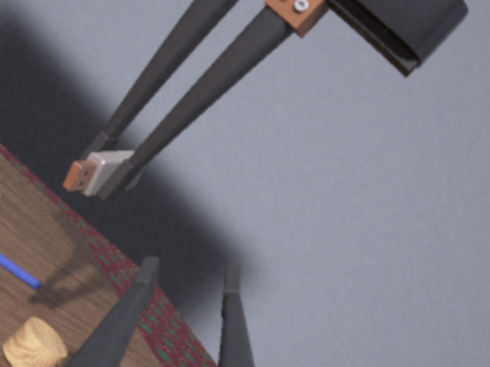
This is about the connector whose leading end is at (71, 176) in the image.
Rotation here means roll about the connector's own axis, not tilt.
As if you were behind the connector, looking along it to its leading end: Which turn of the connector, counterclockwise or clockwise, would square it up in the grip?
counterclockwise
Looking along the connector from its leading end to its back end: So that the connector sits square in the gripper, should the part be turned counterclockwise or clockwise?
clockwise
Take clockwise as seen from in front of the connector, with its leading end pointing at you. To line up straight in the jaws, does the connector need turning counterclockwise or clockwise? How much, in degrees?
clockwise, 13°
